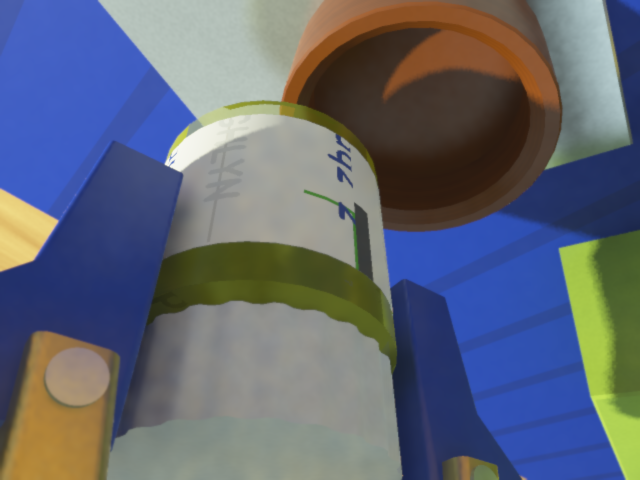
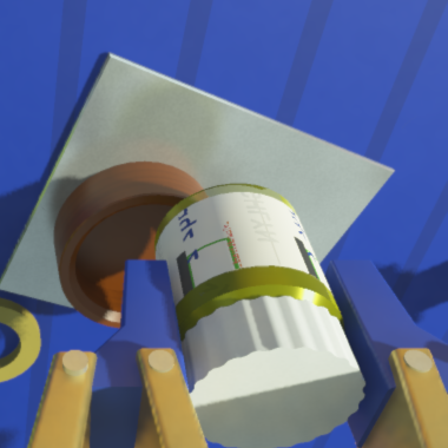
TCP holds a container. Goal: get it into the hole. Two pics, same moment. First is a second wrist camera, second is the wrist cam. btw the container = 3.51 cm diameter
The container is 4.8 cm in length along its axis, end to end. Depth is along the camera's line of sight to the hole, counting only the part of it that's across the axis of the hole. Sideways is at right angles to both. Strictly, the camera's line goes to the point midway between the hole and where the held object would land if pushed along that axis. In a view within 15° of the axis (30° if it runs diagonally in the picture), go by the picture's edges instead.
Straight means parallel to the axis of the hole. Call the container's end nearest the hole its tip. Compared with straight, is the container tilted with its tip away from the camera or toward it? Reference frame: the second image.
It's tilted with its tip toward the camera.

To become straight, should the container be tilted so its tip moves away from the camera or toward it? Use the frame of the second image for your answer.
It should be tilted so its tip moves away from the camera.

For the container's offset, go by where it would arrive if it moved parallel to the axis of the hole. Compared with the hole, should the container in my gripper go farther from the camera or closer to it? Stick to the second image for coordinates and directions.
It should go farther from the camera.

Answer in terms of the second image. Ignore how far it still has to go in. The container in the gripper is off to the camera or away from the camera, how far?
To the camera, 8 mm.

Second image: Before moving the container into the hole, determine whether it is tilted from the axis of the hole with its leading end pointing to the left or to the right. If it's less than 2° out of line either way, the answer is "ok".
right

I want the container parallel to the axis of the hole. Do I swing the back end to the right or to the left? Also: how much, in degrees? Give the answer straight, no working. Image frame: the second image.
7.8° right

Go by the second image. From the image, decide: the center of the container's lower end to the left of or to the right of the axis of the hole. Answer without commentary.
right

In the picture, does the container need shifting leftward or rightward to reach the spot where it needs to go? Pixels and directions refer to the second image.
It needs shifting leftward.
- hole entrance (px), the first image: [413, 140]
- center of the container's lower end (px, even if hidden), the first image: [272, 182]
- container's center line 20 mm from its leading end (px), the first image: [265, 275]
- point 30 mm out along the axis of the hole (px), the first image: [409, 276]
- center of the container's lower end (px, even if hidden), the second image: [224, 235]
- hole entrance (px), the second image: [145, 267]
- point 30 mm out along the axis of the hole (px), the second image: [172, 347]
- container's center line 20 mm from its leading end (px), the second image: [241, 294]
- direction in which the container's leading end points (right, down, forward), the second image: [0.00, -0.64, 0.77]
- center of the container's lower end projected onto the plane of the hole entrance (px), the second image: [212, 213]
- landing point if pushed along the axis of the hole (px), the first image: [283, 146]

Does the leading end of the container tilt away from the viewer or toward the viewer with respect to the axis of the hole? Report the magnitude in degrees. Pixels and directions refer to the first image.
1.0° away
